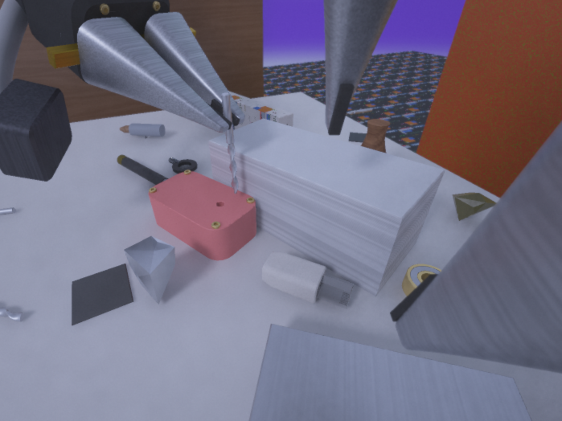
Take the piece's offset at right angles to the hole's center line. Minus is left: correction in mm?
-10 mm

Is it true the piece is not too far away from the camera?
No
